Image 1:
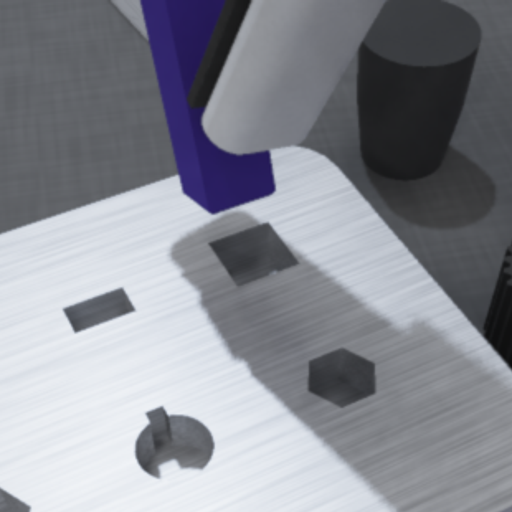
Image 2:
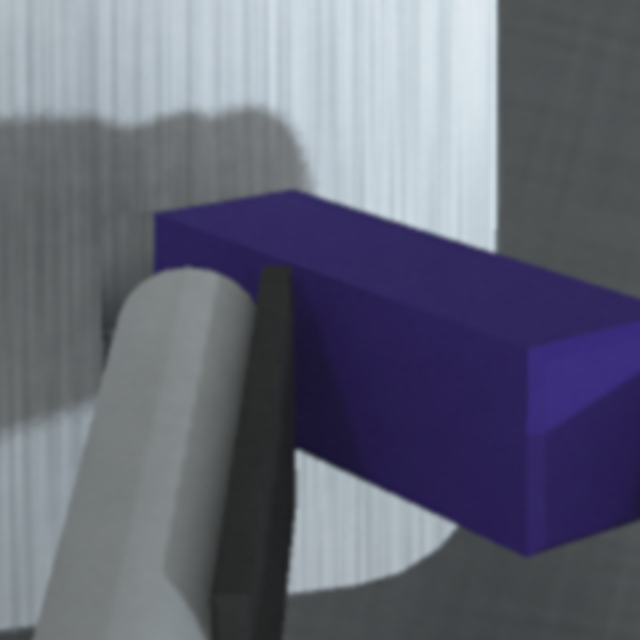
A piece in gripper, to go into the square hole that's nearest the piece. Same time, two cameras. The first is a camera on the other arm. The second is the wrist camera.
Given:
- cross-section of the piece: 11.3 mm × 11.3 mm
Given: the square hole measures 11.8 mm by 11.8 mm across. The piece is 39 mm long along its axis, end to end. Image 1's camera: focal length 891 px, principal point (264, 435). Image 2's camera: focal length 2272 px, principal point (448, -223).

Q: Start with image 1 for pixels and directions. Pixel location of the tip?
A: (229, 196)

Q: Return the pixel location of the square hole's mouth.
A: (253, 253)

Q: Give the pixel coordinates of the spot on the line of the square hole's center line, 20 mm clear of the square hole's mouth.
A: (251, 157)

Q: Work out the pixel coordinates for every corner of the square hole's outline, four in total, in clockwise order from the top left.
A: (207, 243), (268, 221), (299, 263), (237, 287)

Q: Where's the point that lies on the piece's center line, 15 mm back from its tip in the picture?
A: (210, 99)

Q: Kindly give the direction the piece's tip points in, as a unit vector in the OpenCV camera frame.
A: [0.16, 0.80, 0.59]

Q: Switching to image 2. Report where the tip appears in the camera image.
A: (219, 281)

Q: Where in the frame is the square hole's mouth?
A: (181, 287)

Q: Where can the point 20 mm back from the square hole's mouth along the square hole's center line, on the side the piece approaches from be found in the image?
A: (242, 364)

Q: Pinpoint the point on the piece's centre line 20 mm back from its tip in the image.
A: (401, 352)

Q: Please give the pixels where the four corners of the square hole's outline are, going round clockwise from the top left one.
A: (101, 214), (259, 203), (259, 359), (102, 374)

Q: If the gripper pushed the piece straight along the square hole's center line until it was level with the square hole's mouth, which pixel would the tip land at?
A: (177, 232)

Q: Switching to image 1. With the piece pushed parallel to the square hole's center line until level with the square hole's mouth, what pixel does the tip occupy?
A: (232, 262)

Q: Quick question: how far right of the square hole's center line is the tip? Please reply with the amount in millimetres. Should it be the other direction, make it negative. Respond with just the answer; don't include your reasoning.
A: -3.6

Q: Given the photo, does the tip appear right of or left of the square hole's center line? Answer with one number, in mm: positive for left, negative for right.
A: 3.6

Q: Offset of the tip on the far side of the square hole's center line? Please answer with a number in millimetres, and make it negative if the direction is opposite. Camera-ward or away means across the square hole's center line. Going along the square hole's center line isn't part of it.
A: -2.0

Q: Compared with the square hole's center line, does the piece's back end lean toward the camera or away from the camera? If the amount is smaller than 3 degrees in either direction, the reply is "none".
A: away

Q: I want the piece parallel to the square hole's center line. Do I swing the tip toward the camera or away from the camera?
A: away
